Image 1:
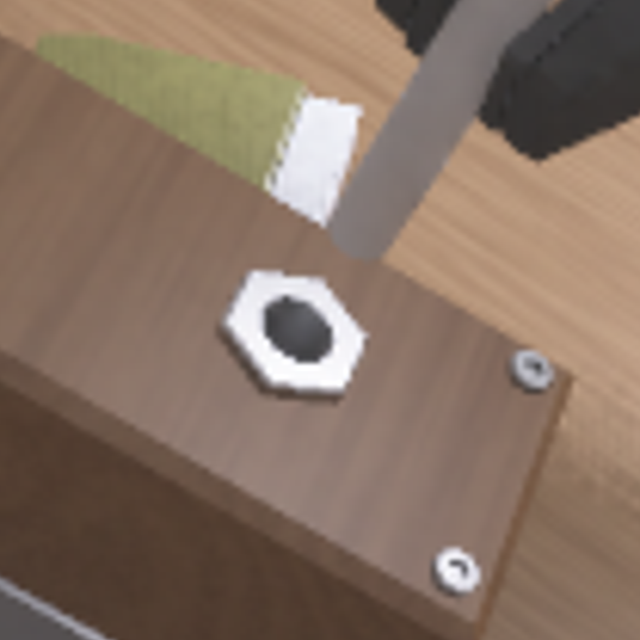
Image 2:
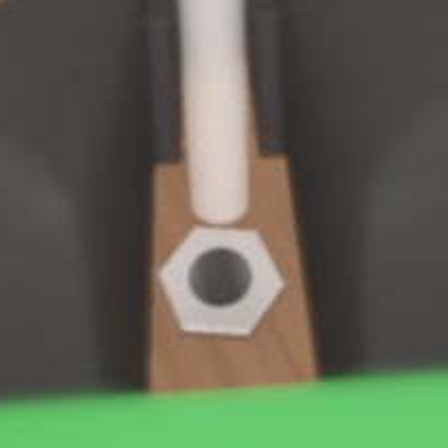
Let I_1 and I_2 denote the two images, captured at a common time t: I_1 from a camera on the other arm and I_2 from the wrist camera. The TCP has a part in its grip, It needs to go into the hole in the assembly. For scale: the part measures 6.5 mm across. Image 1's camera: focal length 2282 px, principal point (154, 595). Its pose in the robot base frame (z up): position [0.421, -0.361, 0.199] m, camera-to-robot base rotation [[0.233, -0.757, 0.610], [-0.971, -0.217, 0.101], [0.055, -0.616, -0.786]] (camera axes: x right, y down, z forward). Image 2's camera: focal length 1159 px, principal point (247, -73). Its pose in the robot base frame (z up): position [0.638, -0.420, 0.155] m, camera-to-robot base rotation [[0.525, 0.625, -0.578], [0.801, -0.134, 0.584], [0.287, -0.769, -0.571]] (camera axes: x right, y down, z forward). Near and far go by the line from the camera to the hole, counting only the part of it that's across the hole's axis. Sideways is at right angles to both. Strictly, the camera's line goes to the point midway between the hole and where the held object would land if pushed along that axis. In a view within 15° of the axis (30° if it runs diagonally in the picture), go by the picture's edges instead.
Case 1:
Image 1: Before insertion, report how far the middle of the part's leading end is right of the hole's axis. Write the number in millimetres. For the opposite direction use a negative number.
-0.7
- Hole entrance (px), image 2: (220, 276)
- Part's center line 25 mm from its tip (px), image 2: (212, 37)
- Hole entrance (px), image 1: (297, 329)
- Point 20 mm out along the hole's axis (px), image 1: (388, 204)
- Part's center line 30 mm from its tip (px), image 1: (489, 24)
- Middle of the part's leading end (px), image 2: (219, 200)
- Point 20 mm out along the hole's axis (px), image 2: (214, 187)
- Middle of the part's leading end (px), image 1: (360, 230)
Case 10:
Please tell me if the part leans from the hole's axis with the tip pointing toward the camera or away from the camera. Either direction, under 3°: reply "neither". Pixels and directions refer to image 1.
Away
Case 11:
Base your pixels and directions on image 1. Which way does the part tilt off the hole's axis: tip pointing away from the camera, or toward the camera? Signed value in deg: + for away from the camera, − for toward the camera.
7
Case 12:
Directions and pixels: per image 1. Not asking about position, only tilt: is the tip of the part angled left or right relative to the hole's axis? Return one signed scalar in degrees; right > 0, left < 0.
2
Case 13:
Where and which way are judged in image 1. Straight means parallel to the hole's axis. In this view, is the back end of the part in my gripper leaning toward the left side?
Yes
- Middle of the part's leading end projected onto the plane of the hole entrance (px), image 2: (224, 270)
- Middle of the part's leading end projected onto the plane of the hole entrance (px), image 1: (288, 329)
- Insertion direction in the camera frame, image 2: [0.02, 0.71, 0.71]
